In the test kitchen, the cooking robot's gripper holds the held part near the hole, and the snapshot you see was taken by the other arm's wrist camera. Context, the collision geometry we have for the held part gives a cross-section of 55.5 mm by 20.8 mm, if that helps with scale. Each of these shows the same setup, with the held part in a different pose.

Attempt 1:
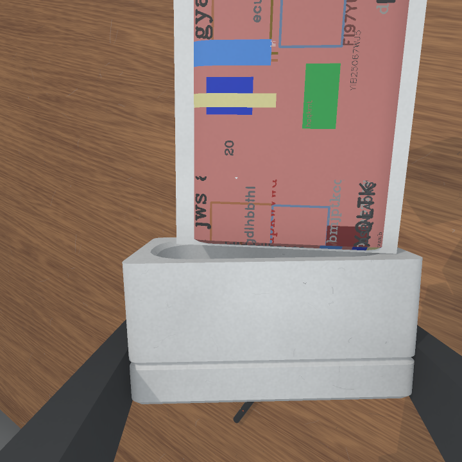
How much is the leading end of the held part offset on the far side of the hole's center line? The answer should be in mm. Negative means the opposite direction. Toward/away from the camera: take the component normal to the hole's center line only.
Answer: 0.7
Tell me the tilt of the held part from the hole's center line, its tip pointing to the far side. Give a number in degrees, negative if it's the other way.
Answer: 2
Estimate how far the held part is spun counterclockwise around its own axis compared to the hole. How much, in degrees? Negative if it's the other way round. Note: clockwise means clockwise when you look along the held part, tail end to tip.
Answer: -7
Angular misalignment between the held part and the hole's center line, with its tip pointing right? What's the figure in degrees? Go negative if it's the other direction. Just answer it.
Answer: -2
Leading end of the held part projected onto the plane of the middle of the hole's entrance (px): [283, 246]
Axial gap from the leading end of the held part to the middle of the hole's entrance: 1.5 mm

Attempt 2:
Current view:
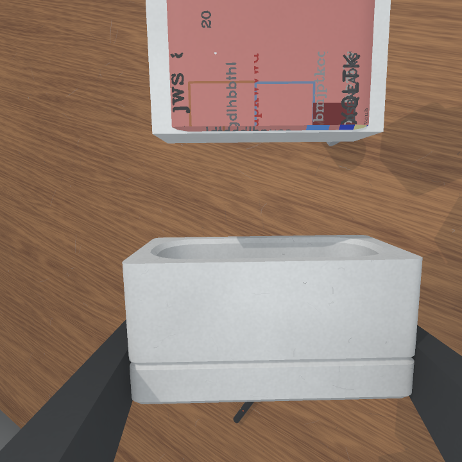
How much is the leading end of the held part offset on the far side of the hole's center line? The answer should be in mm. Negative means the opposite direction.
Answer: 0.0
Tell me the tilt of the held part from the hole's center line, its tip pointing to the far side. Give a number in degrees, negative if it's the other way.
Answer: 0
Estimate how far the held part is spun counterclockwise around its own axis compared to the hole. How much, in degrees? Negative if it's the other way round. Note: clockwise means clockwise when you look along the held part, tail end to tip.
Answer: 0
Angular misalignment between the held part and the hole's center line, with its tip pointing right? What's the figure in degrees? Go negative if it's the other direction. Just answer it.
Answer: 0
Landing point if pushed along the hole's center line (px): [266, 246]
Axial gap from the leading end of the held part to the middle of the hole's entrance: 29.2 mm

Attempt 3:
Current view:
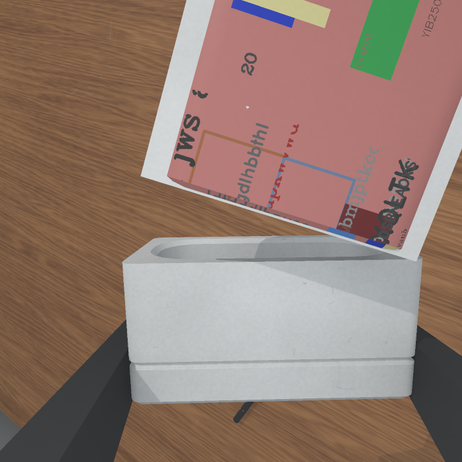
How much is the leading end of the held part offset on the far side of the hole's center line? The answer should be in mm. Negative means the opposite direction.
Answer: -18.6
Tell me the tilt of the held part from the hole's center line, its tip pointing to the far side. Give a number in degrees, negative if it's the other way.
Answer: -2
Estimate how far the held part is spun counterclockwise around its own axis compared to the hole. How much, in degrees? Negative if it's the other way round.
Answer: -1
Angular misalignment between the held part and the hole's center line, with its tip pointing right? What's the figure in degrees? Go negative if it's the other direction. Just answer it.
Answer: -18
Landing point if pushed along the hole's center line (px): [277, 262]
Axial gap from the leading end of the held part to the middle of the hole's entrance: 10.5 mm

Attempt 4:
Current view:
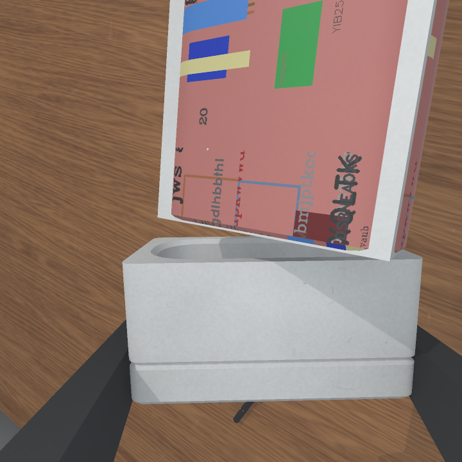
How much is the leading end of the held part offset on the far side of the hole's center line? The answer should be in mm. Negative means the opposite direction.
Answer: -13.9
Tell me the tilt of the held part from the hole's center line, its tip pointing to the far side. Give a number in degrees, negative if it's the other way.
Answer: -1
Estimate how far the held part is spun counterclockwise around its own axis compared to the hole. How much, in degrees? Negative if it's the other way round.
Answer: -34
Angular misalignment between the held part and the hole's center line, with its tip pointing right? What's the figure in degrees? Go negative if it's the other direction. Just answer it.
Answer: -6
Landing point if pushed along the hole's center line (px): [271, 257]
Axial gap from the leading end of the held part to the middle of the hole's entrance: 6.2 mm
